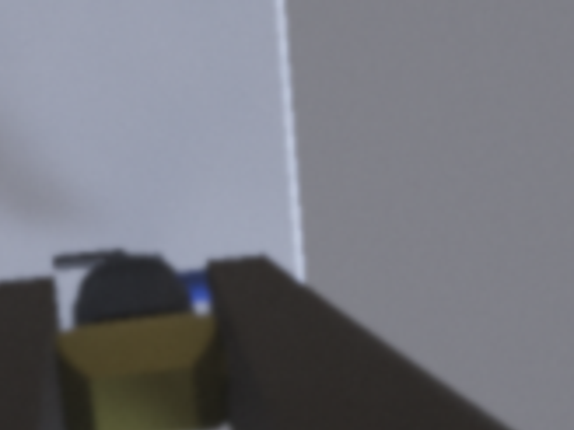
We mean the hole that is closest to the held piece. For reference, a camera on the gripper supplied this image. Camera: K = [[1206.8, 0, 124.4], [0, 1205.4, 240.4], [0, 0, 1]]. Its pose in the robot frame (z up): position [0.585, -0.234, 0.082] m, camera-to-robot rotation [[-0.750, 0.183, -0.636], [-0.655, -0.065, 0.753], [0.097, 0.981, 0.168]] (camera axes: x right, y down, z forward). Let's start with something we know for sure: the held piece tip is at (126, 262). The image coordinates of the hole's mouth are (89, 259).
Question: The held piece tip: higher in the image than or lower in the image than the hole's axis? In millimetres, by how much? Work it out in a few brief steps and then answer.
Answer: Tip at (126, 262), hole at (89, 259)
Gap along the axis ≈ 4.2 mm
Pushed straight in, it lands at (125, 256)
Its miss has a component of 3.1 px toward the top of the picture
Scale that way ≈ 7.97 px/mm
Offset = 3.1 / 7.97 = 0.4 mm
So: 0.4 mm higher
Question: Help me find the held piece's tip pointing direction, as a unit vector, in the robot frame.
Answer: [-0.64, 0.77, -0.06]
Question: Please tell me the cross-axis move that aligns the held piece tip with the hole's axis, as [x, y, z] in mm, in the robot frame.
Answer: [3.4, 2.8, 0.0]
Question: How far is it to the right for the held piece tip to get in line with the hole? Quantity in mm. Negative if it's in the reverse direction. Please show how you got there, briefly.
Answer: Tip at (126, 262), hole at (89, 259)
Gap along the axis ≈ 4.2 mm
Pushed straight in, it lands at (125, 256)
Its miss has a component of 36.0 px to the right
Scale that way ≈ 8.12 px/mm
Offset = 36.0 / 8.12 = 4.4 mm
So: -4.4
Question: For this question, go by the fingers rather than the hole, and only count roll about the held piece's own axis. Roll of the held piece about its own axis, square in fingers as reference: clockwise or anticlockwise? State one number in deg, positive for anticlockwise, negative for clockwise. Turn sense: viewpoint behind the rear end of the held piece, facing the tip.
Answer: +1
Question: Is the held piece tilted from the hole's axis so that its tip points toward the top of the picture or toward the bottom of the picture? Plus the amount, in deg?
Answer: 3 degrees up
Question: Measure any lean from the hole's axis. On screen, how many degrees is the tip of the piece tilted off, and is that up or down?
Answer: 3°, up
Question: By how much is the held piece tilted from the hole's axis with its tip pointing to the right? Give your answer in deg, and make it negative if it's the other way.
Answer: 0
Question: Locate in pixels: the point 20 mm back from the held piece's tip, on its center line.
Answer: (132, 308)
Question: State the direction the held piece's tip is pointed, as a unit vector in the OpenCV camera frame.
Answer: [-0.03, -0.22, 0.97]
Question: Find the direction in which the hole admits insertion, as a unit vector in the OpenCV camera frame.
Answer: [-0.03, -0.17, 0.99]
